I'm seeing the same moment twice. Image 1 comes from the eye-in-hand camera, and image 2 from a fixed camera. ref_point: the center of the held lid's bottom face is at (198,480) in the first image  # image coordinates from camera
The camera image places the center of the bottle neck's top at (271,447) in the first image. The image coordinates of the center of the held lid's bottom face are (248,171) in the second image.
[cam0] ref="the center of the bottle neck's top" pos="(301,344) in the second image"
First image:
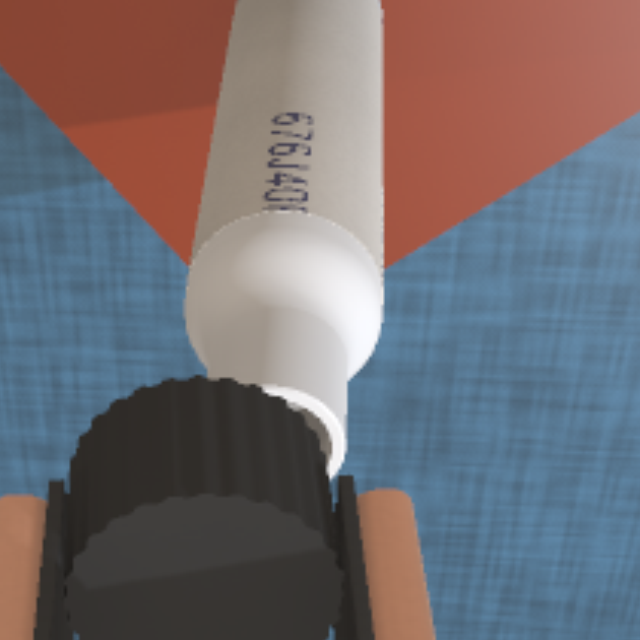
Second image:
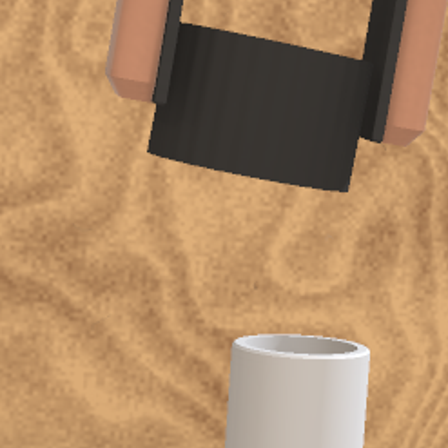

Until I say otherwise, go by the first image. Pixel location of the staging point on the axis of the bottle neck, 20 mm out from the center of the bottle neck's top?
(258,594)
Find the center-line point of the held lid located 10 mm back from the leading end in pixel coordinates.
(202,562)
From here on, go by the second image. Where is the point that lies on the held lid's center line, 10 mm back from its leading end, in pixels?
(266,80)
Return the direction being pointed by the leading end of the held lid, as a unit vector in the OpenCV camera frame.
[-0.20, 0.98, 0.04]
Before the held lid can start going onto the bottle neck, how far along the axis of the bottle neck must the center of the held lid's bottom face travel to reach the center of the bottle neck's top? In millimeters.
16.9 mm
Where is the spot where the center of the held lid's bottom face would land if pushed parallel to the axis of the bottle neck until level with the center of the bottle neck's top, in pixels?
(238,328)
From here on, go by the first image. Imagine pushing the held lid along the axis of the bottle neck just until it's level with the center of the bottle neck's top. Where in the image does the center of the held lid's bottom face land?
(215,359)
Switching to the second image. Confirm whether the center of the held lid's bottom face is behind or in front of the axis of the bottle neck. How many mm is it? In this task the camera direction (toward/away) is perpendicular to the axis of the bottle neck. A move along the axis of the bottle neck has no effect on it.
9.1 mm behind
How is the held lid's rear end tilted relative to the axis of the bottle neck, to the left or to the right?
Right
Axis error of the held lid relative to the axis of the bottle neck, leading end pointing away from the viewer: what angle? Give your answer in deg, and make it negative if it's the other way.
-1
